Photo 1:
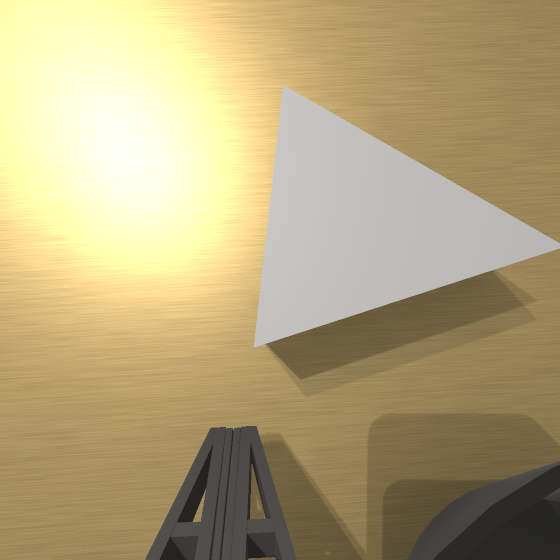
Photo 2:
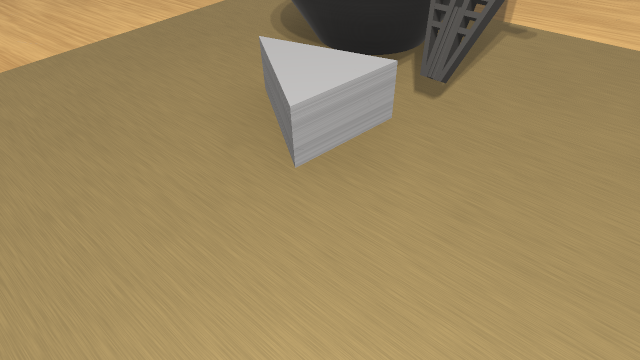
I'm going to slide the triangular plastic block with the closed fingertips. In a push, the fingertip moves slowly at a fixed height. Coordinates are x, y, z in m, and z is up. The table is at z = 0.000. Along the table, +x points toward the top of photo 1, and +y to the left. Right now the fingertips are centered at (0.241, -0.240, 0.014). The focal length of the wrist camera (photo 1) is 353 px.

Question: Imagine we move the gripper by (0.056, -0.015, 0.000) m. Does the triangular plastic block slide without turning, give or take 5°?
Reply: No.

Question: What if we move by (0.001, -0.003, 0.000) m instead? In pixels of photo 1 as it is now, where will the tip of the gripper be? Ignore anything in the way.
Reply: (246, 432)
